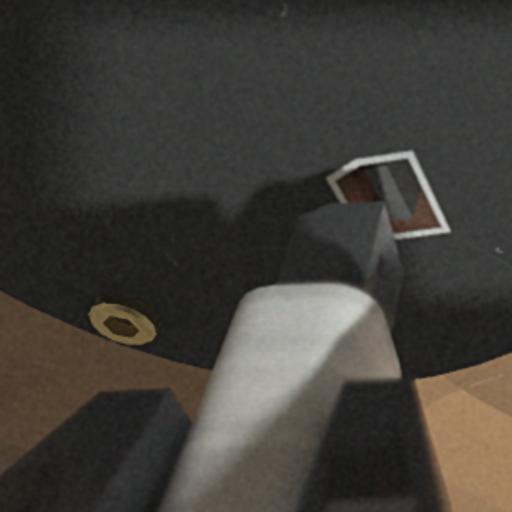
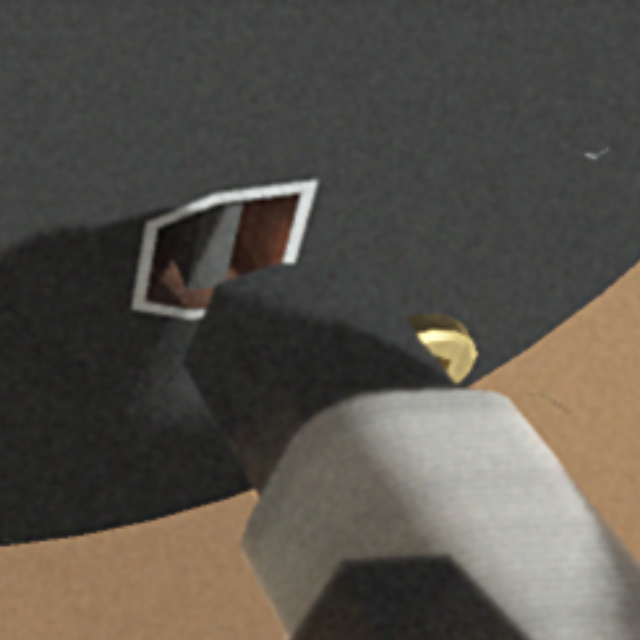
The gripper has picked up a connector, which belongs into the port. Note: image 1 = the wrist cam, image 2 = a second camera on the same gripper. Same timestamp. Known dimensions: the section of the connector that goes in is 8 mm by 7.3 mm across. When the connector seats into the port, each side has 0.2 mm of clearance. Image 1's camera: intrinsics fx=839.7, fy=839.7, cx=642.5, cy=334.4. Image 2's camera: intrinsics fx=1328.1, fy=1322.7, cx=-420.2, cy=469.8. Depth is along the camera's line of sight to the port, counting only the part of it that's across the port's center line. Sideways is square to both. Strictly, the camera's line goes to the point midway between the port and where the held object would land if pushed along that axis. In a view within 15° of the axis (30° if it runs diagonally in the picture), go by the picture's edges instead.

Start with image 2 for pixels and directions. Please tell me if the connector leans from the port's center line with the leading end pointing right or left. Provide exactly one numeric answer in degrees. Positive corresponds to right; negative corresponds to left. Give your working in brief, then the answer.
Leading end at (262, 318)
10 mm back along its center line: (347, 447)
If it were straight, that would be at (327, 454)
The difference has a component of 20.7 px right
At about 22.85 px/mm, that's 20.7 / 22.85 = 0.9 mm
Its rear end leans asin(0.9 / 10) = 5° that way, so its leading end points left
Answer: -5

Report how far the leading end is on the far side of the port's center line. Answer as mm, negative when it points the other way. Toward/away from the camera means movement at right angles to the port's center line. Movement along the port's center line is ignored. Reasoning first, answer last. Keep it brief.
Image 2: leading end at (262, 318), port at (218, 256)
Image 1: leading end at (352, 238), port at (387, 199)
Let g be the gap along the axis, d the offset away from image 2's camera, and s the offset to the right in image 2
s ≈ 0.7 mm
In image 2 it looks 4.1 mm out along the axis: 0.71 g + 0.7 d = 4.1
In image 1 it looks -1.7 mm across the axis (right is positive): 0.89 d + 0.46 s = -1.7
Solving: g = 8.0 mm, d = -2.3 mm
Answer: -2.3

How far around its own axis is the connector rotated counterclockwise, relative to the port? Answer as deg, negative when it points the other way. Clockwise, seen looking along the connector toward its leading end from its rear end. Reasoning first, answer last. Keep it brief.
Across its leading end, its midline runs from (197, 321) to (327, 316)
Matched to the port, that would run from (194, 331) to (331, 306)
So it's rolled about 11° clockwise
Answer: -11
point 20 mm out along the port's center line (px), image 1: (332, 362)
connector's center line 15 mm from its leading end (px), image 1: (316, 368)
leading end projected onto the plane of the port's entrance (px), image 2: (218, 226)
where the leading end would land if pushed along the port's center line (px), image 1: (372, 180)
